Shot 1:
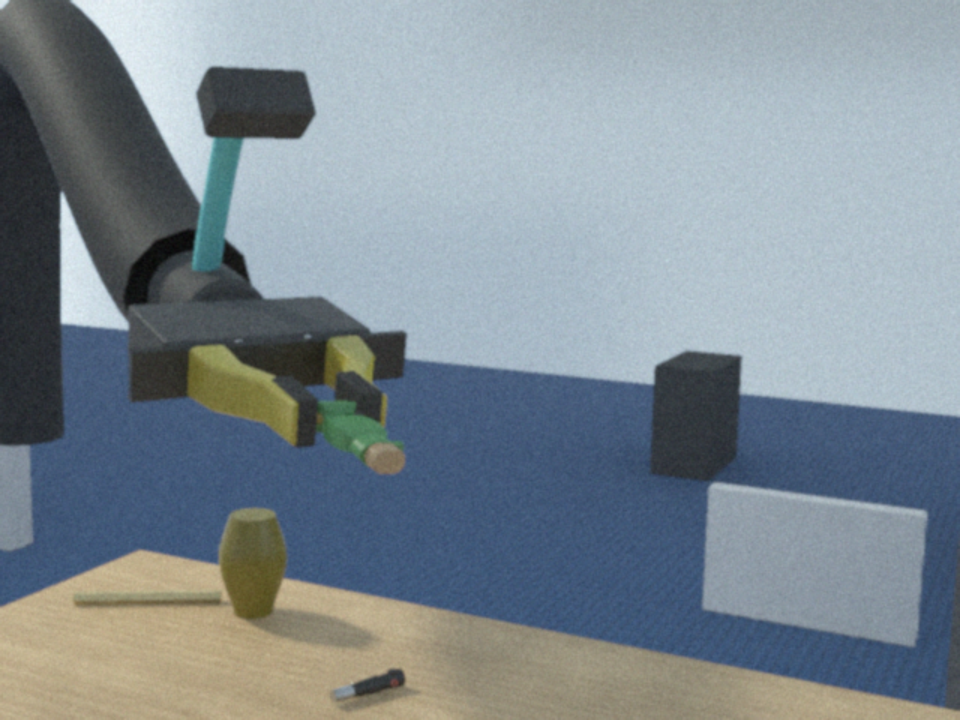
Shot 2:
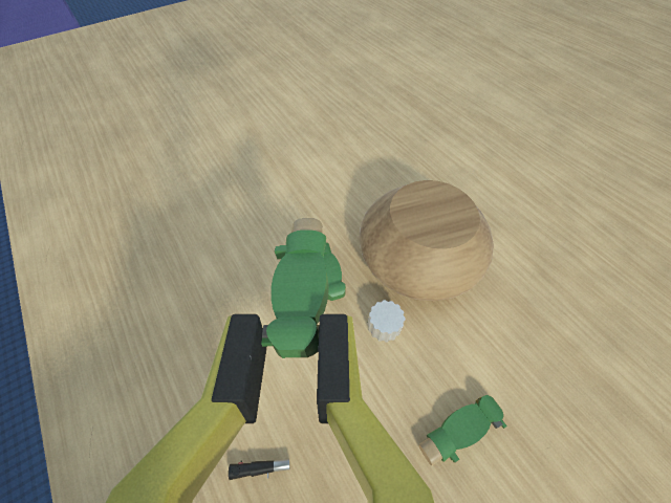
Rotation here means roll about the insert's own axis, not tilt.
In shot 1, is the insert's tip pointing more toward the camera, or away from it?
toward
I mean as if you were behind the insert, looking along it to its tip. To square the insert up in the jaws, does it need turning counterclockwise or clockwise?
clockwise
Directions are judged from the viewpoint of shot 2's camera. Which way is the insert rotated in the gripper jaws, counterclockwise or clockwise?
counterclockwise
